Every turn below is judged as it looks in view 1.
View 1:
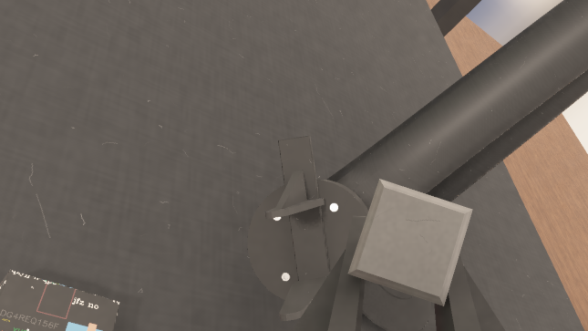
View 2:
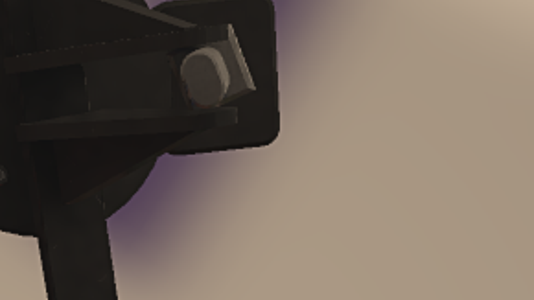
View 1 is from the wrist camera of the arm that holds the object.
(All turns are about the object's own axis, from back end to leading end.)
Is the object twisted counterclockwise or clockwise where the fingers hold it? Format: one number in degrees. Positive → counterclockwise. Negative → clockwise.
-16

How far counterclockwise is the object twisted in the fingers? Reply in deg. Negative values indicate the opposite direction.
-16
